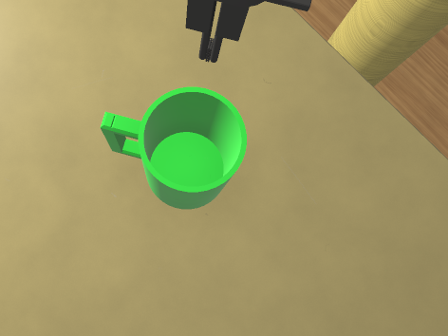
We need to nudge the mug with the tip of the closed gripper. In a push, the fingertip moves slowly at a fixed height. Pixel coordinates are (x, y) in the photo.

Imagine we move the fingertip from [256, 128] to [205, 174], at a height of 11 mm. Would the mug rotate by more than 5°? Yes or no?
Yes
